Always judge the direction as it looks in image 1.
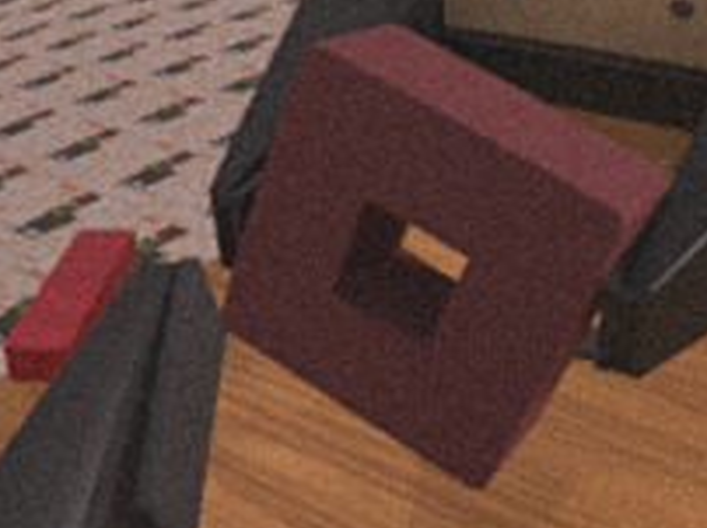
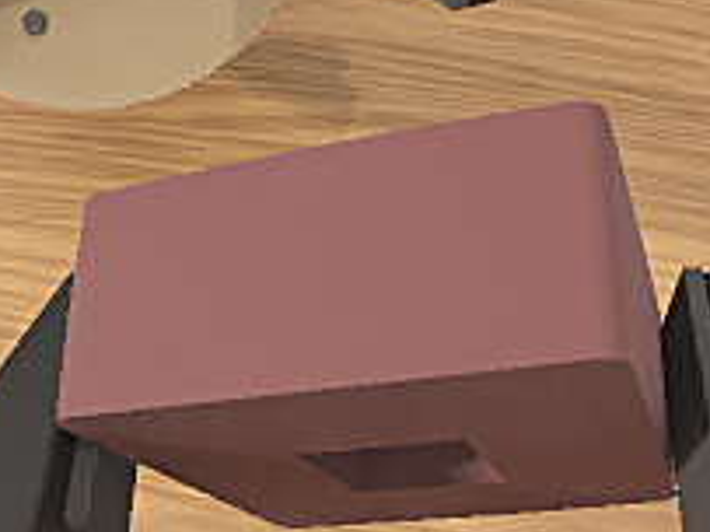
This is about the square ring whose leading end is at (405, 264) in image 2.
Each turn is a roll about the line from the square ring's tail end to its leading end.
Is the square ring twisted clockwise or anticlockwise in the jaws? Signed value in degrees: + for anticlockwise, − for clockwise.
-19
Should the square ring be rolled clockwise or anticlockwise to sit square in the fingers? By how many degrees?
19° anticlockwise
